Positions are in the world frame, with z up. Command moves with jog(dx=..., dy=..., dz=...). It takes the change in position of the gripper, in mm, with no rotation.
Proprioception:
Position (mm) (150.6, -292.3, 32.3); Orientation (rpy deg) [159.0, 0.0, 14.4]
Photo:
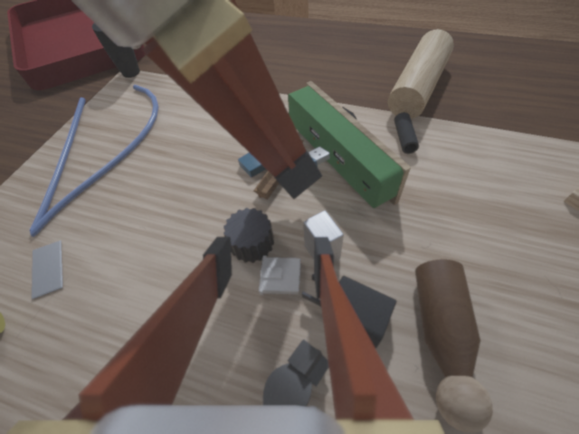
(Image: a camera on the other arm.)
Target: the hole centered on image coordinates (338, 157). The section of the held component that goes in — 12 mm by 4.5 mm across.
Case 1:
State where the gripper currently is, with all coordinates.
(150.6, -292.3, 32.3)
